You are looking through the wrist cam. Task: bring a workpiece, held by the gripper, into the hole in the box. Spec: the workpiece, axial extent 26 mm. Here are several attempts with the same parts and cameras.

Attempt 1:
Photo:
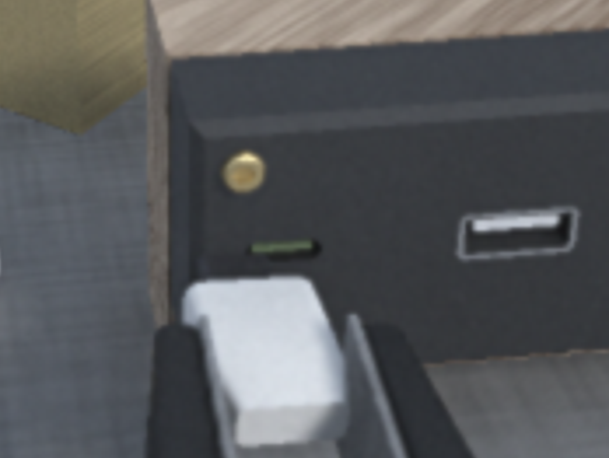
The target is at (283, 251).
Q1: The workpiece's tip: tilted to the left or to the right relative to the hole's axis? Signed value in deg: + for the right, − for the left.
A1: -3

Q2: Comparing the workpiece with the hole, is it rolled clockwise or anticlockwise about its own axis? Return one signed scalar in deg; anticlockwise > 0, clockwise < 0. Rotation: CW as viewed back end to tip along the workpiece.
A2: -4

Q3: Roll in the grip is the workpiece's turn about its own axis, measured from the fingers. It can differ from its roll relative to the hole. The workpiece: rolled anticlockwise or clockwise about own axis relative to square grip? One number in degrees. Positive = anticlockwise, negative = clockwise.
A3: 0

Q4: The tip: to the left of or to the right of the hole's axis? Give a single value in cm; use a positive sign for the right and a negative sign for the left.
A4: -0.6

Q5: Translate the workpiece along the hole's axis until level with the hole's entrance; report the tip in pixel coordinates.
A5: (231, 259)

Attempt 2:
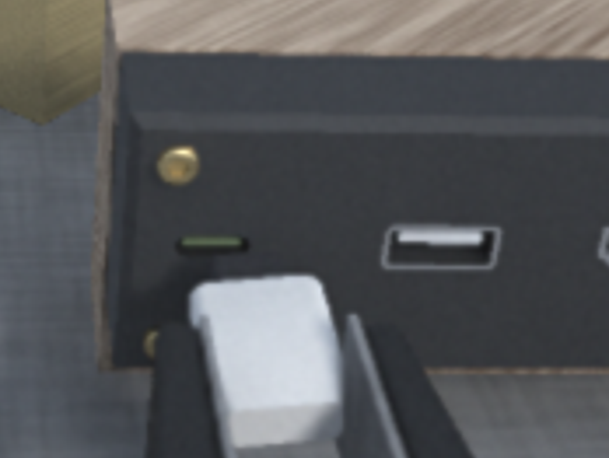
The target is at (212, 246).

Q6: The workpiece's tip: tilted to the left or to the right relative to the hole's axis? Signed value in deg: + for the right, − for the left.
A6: 0

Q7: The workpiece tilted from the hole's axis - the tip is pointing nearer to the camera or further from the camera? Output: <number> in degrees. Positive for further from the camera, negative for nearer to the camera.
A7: 0

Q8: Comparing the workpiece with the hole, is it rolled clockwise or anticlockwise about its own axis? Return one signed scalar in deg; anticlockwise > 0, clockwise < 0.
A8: 6

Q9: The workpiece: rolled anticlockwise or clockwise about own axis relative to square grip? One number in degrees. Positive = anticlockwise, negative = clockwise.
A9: 6

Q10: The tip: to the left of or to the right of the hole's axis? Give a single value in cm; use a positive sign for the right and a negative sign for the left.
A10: 0.3

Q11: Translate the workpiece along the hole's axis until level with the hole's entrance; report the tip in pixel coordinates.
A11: (238, 232)

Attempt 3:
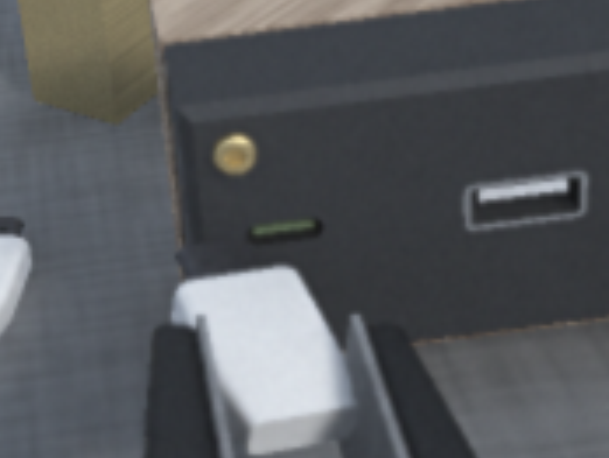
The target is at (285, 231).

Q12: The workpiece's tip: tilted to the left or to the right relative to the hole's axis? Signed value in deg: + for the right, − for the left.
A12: -11

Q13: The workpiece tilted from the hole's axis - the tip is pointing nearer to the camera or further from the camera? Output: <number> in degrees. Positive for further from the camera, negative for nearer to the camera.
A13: -10

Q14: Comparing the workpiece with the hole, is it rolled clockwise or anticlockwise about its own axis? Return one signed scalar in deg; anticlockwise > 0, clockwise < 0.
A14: -9

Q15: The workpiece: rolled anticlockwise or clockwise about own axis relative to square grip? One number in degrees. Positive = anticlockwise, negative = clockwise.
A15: -1

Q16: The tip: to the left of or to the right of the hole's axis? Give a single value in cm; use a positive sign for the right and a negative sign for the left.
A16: -0.8

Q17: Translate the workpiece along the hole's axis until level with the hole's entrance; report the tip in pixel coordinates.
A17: (209, 243)

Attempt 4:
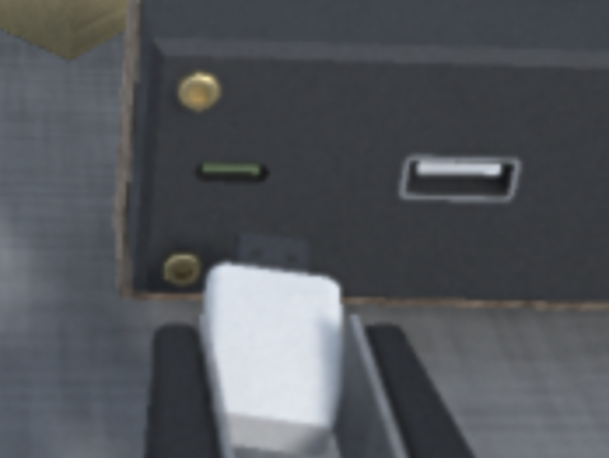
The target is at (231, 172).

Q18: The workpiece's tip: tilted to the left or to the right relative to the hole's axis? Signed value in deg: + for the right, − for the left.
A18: 8

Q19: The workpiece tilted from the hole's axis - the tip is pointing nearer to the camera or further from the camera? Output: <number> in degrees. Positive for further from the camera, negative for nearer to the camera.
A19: -5

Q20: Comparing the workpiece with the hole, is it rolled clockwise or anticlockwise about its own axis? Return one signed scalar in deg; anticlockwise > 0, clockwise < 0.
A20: -3

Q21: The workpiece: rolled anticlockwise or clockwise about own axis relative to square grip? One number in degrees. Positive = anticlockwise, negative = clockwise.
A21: -2

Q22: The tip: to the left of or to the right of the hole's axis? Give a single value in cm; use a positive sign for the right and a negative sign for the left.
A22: 0.3

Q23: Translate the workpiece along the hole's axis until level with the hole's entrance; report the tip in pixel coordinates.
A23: (259, 184)

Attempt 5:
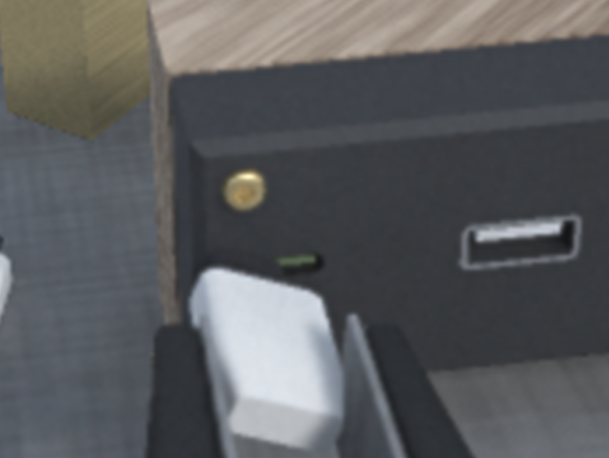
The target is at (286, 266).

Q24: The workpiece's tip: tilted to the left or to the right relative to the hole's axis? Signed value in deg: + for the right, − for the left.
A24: 2

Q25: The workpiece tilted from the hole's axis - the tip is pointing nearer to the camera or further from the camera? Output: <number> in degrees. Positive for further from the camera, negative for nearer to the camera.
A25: 1

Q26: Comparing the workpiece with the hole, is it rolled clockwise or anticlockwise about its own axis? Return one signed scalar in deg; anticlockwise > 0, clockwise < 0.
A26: -22

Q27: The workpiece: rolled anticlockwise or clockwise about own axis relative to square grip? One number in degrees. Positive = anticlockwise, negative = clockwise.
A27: -16

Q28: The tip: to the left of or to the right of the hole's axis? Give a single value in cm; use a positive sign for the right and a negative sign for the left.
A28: -0.4

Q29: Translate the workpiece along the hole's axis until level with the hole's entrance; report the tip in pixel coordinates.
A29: (245, 259)

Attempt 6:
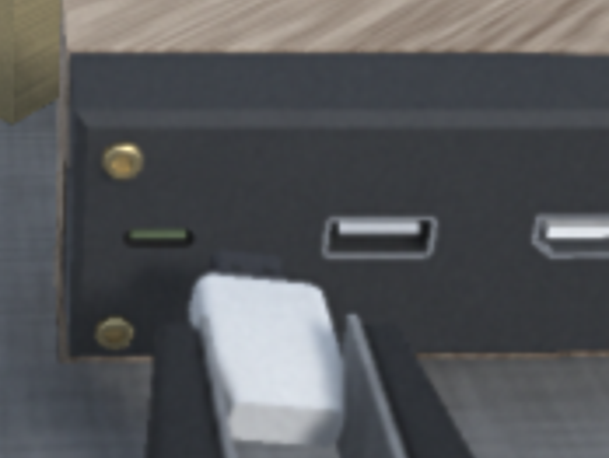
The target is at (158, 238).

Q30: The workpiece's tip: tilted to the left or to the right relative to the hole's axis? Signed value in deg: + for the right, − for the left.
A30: 0

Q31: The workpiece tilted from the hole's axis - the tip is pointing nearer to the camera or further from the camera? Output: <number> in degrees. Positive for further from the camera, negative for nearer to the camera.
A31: 0

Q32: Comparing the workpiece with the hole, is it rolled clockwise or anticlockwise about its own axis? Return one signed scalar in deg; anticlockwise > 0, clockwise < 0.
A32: -7

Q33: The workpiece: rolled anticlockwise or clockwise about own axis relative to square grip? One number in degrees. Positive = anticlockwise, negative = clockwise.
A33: -7

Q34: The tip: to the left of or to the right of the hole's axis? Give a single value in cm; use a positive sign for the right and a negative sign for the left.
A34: 0.9

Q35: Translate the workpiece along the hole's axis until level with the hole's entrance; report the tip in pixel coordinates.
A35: (231, 200)

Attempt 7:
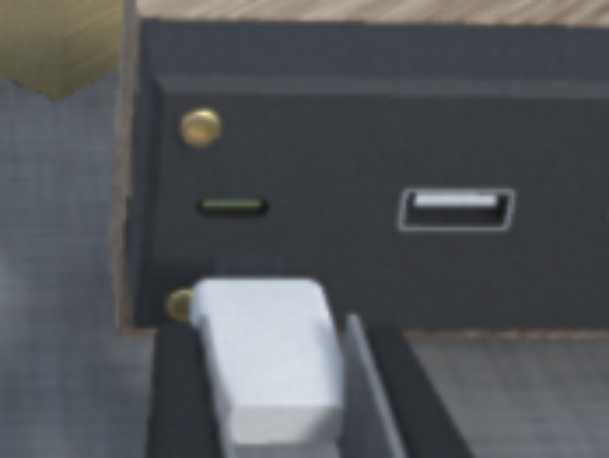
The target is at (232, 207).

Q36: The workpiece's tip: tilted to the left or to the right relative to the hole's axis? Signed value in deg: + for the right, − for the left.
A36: 0

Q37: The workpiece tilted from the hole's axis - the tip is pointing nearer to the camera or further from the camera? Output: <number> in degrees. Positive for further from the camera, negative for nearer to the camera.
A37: 0

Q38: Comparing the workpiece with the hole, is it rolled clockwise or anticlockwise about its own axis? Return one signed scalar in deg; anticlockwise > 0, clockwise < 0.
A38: 0

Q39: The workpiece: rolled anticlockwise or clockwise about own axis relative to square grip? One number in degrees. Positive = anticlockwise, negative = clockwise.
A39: 0

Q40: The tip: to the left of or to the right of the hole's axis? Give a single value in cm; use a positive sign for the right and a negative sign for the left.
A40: 0.0

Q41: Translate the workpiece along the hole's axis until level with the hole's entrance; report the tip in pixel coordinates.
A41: (232, 207)

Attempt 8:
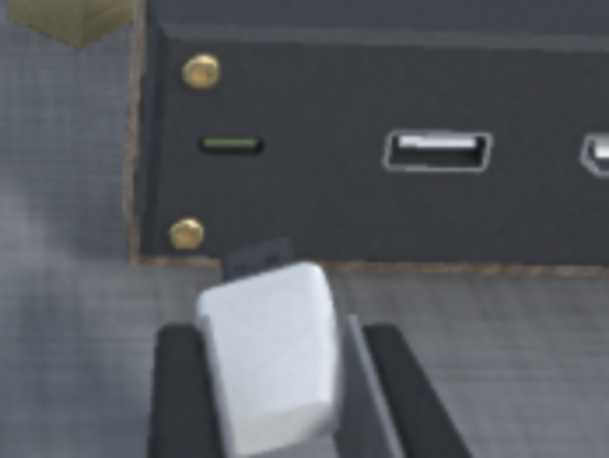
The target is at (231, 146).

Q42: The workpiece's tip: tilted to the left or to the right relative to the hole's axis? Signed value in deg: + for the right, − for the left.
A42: 2

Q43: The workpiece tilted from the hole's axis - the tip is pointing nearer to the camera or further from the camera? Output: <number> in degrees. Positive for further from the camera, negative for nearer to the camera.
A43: -2

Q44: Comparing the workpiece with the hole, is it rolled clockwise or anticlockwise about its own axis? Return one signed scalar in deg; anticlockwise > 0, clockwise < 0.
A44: 24

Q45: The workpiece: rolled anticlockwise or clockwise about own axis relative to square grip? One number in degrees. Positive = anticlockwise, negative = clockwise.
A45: 24

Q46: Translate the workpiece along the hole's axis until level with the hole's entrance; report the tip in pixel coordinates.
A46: (230, 120)
